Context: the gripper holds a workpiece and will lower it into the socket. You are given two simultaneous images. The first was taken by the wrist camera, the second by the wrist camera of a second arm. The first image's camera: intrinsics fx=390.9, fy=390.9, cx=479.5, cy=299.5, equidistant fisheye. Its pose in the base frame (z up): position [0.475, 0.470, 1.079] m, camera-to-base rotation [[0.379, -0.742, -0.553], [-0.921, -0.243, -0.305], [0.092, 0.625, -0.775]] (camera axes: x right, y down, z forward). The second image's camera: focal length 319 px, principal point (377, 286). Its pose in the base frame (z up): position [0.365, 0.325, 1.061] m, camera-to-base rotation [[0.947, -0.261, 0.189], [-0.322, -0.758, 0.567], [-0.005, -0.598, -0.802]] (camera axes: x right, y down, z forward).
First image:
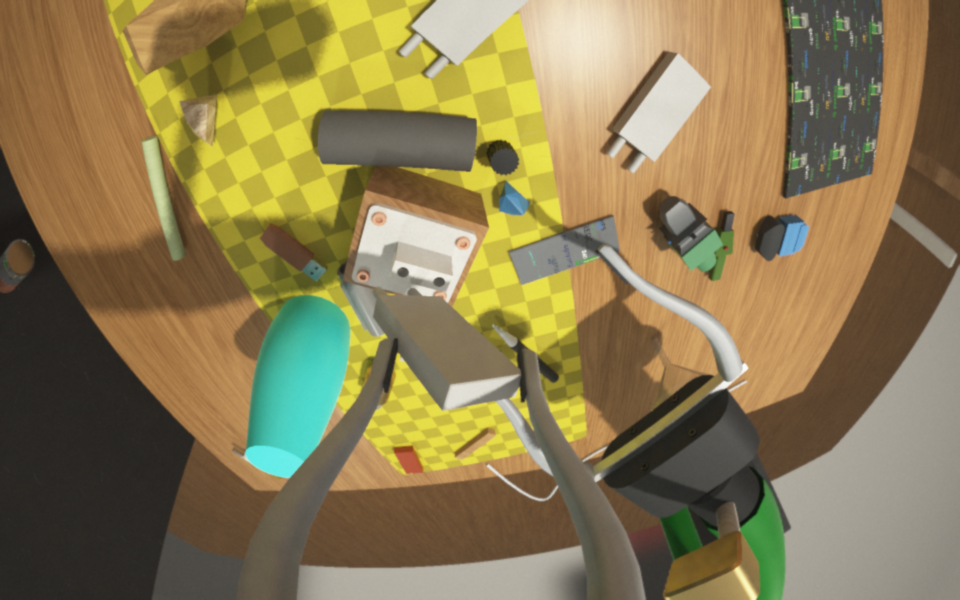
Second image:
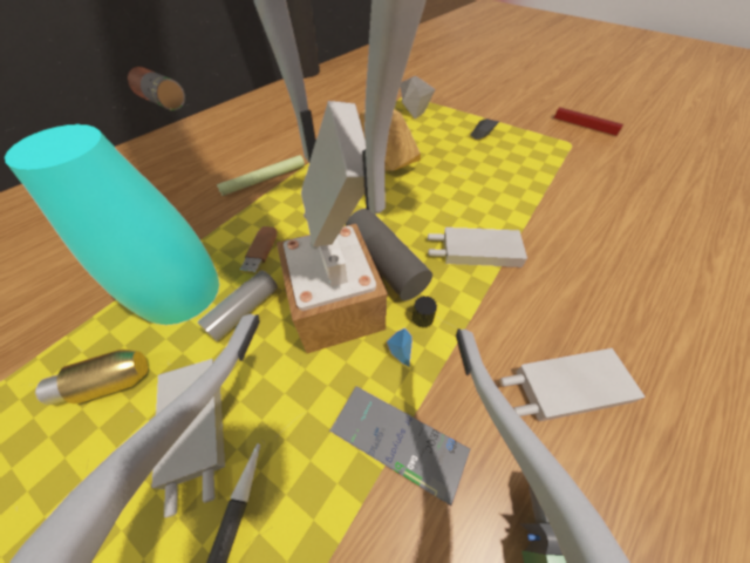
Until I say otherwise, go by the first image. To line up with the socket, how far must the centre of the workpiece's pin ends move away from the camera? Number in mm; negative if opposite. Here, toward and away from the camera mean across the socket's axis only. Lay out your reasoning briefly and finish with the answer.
The first image: tip at (394, 291), socket at (421, 277)
The second image: tip at (311, 230), socket at (330, 247)
Let g be the gap along the axis, d the offset away from the first image's camera, and s the offset to the right in the first image
s ≈ -11.0 mm
In the first image it looks 6.9 mm out along the axis: 0.58 g + 0.81 d + 0.04 s = 6.9
In the second image it looks 10.2 mm out along the axis: 0.7 g - 0.22 d - 0.68 s = 10.2
Solving: g = 5.5 mm, d = 5.1 mm
Final answer: -5.1

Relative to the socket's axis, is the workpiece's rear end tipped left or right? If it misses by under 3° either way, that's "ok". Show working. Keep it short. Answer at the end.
Tip at (394, 291)
50 mm back along its center line: (452, 355)
If it were straight, that would be at (384, 380)
The difference has a component of 65.6 px right
At about 2.93 px/mm, that's 65.6 / 2.93 = 22.4 mm
Its rear end leans asin(22.4 / 50) = 27° that way, so its tip points left
Final answer: right

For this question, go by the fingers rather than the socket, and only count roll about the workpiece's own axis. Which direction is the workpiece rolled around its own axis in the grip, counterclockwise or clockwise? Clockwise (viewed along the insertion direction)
clockwise

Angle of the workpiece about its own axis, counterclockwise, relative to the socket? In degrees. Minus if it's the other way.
0

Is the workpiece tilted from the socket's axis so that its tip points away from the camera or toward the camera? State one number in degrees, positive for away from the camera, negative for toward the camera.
11

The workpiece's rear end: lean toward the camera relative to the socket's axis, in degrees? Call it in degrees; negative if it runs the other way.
11

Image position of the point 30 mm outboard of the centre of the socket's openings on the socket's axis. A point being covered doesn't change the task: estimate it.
(419, 322)

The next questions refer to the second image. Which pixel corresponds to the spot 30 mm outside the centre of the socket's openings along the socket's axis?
(322, 201)

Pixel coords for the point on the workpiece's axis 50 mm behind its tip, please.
(335, 174)

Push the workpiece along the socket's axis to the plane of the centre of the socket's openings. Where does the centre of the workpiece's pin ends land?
(312, 238)

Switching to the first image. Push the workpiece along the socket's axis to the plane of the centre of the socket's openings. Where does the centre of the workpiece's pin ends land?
(395, 284)

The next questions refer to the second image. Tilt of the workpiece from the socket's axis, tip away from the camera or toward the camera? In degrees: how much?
away, 23°

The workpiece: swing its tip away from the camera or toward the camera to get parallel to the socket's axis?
toward

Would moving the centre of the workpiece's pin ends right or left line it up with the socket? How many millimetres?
right, 8.0 mm
